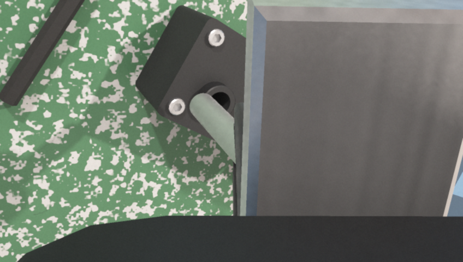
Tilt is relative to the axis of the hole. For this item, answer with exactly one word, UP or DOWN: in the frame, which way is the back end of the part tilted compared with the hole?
DOWN
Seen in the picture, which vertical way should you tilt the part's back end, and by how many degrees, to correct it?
Up, 3°
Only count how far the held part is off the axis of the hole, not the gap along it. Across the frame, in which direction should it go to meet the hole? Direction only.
right
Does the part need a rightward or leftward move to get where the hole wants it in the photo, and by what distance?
Rightward, 11 mm
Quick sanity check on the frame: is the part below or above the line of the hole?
Above
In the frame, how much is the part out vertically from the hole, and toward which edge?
5 mm, toward the top edge
